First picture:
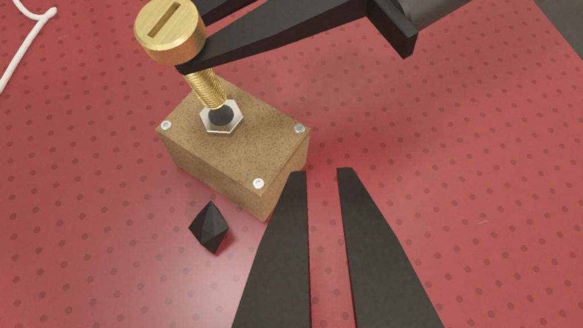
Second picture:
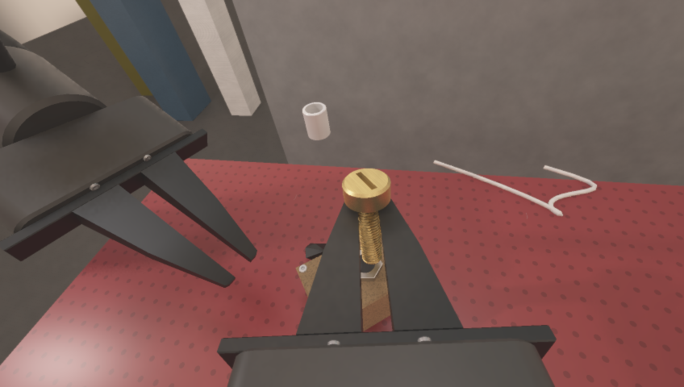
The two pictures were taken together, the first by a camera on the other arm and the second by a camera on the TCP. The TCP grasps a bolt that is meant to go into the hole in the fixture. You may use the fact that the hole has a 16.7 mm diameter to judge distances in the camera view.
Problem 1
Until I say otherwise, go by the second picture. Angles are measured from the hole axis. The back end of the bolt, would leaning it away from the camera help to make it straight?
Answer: No
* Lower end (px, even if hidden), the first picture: (214, 98)
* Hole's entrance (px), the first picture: (221, 115)
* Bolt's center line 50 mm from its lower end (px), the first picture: (184, 50)
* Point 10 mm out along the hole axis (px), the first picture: (218, 106)
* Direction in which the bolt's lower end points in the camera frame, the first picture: [0.12, 0.33, 0.94]
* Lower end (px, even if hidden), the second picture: (371, 256)
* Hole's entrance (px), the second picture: (364, 263)
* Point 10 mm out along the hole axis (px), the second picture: (364, 257)
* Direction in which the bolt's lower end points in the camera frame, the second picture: [0.11, 0.79, 0.60]
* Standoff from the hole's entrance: 10.4 mm
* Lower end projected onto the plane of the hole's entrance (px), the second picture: (372, 262)
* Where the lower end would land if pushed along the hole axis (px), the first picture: (217, 108)

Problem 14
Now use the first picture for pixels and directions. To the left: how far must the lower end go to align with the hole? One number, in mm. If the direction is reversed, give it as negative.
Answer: -1.3

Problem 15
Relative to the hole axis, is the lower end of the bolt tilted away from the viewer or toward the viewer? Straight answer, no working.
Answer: Away
